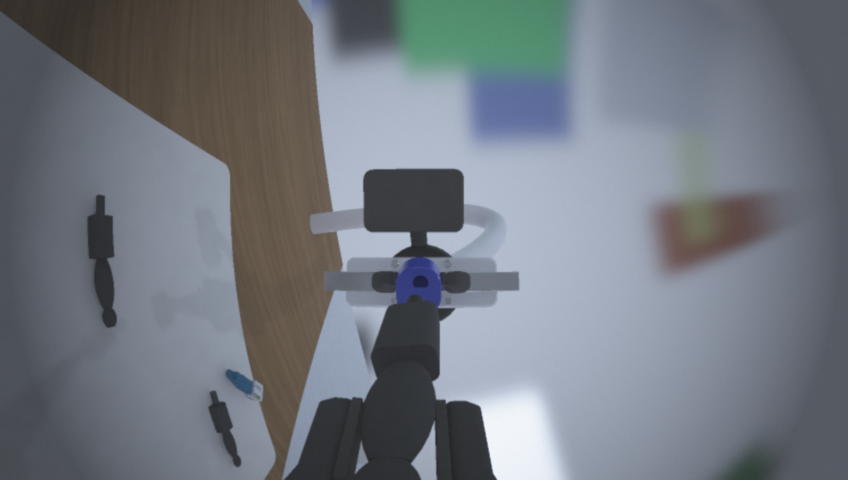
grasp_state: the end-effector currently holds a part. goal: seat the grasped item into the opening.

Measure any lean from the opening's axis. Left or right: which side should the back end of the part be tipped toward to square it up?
Right
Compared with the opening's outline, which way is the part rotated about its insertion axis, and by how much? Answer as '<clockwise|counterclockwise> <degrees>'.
counterclockwise 8.5
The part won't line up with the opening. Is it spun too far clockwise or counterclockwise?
It's spun 8.5° too far counterclockwise.
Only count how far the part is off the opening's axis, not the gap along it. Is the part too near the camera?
Yes
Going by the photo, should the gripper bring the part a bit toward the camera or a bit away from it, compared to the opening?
A bit away from the camera, 1.4 mm.
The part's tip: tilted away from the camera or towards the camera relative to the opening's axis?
towards
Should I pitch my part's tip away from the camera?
Yes.
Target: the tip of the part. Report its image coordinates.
(415, 302)
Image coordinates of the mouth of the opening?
(420, 282)
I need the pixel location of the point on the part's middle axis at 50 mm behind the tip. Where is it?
(398, 405)
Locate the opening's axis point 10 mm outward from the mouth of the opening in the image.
(419, 291)
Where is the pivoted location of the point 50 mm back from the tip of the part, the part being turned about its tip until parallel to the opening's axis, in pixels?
(406, 396)
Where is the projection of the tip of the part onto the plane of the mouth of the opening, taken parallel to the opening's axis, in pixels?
(417, 279)
